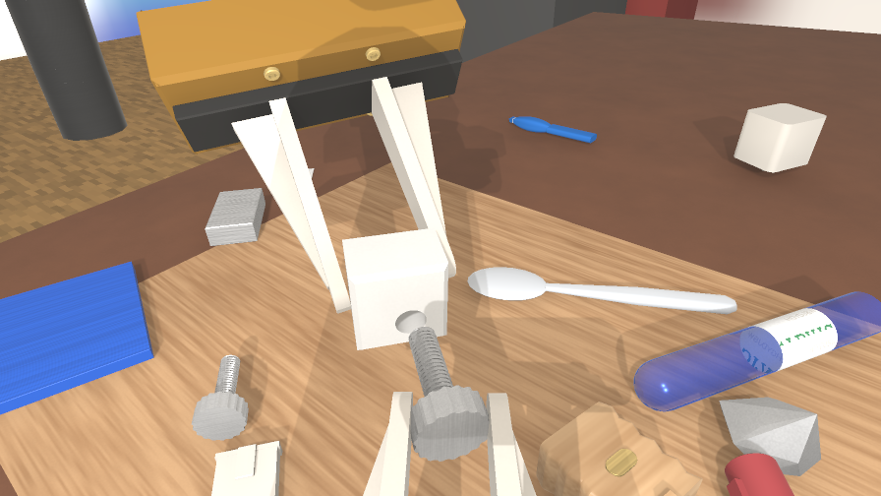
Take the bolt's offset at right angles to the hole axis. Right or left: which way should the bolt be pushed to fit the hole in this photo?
It should be pushed to the left.
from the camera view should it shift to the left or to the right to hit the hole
to the left
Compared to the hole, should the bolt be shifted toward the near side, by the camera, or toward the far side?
Toward the far side, 2 mm.
